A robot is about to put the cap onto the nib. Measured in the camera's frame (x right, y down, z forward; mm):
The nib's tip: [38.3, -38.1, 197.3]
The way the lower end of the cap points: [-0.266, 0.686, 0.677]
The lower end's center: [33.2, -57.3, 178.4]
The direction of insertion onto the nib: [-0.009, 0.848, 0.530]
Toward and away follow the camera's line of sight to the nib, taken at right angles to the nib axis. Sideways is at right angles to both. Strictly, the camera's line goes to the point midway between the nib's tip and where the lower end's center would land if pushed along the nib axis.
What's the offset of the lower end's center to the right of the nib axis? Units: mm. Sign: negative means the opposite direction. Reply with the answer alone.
-4.0
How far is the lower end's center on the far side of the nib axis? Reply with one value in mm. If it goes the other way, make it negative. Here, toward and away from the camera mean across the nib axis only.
-6.8
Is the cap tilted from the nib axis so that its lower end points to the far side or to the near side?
Far side
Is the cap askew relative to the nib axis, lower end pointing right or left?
Left
